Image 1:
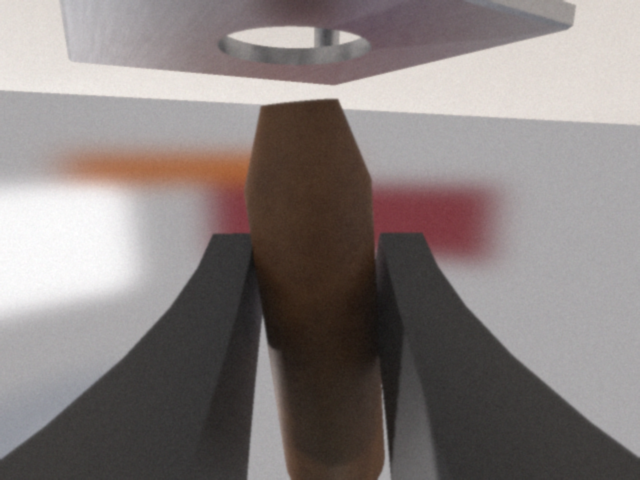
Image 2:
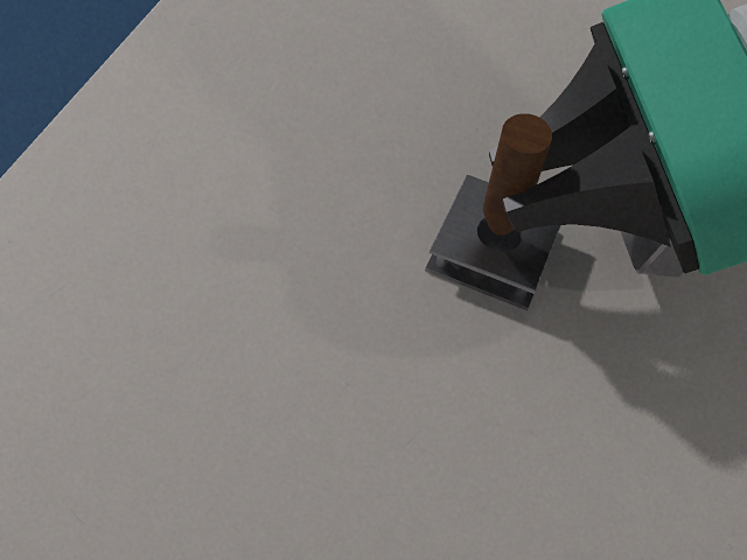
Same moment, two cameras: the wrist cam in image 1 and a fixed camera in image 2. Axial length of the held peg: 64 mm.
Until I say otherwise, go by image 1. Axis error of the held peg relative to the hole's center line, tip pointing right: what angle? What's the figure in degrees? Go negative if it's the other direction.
-5
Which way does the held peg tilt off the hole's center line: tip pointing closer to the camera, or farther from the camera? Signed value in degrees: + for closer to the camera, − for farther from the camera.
4
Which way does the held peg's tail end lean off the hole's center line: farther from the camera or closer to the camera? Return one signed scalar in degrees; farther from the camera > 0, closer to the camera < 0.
4
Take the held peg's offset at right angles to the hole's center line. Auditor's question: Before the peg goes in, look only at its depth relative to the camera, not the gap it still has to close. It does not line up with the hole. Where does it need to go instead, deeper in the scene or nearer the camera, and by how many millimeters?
Nearer the camera, 0.9 mm
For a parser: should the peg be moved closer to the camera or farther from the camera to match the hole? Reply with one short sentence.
It should be moved closer to the camera.
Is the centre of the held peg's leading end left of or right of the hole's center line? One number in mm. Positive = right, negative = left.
0.5
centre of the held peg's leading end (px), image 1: [299, 102]
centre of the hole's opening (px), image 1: [295, 49]
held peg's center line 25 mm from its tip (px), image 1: [316, 266]
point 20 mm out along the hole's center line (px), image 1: [297, 197]
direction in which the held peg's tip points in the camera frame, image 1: [-0.09, -0.95, -0.31]
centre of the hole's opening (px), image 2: [499, 232]
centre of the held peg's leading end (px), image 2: [500, 224]
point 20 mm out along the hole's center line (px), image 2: [509, 204]
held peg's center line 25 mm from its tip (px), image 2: [510, 191]
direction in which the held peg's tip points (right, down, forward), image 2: [-0.04, 0.49, 0.87]
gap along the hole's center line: 6.6 mm
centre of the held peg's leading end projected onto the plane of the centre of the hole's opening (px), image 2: [497, 233]
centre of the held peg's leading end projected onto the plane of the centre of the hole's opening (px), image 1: [298, 51]
